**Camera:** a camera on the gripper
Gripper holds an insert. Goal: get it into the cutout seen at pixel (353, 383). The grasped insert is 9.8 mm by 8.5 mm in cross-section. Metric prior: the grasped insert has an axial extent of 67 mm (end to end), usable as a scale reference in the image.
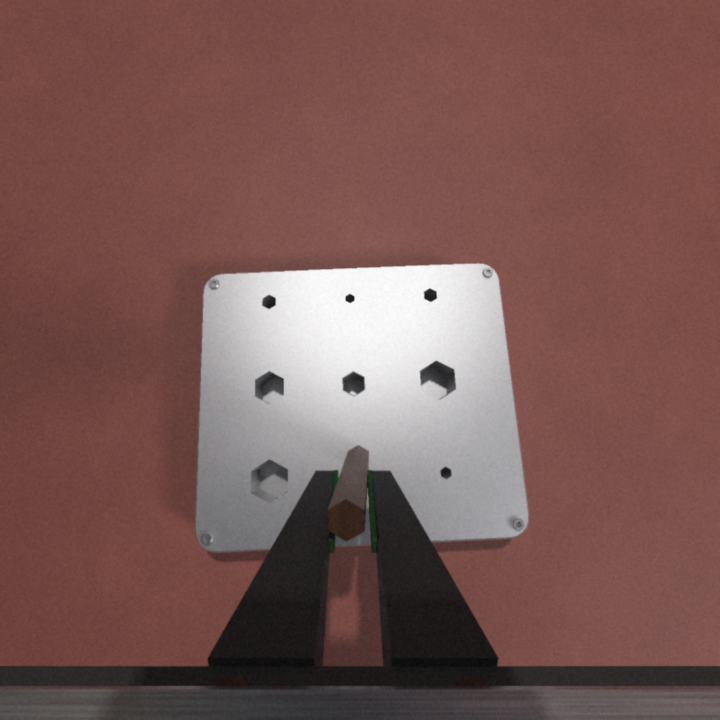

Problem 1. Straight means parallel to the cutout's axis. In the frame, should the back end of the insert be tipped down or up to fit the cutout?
up
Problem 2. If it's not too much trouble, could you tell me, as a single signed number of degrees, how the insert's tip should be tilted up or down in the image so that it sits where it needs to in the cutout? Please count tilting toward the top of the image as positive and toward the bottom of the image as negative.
-10°
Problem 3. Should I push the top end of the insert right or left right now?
Right
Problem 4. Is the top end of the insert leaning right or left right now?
Left
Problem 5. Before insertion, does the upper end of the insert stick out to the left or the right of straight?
left
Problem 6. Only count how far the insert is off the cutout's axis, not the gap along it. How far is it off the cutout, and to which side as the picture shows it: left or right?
2 mm to the right
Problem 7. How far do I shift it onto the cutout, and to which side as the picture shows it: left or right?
2 mm to the left
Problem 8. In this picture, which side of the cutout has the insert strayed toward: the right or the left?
It has strayed toward the right.
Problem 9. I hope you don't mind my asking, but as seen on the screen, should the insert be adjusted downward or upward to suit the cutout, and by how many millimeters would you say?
Upward, 30 mm
